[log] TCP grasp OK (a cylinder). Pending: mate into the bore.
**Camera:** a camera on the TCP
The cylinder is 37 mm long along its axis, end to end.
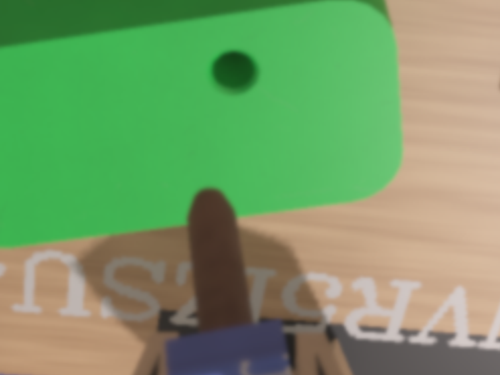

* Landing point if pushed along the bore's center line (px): (204, 61)
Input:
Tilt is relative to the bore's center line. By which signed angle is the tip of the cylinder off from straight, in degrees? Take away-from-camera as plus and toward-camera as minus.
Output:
+3.3°
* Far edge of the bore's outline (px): (234, 91)
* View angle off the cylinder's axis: 34.3°
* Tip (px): (209, 201)
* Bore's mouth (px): (233, 72)
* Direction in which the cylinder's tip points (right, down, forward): [-0.09, -0.62, 0.78]
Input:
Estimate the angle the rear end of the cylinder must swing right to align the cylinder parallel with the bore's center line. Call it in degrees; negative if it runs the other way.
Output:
-3.4
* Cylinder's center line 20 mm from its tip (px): (222, 303)
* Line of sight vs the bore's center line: 31.7°
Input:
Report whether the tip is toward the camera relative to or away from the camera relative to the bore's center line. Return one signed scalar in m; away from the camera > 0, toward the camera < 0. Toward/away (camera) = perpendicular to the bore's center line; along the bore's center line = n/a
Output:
-0.0021
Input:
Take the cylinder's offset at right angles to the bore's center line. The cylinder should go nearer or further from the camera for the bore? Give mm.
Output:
Further, 2.1 mm.
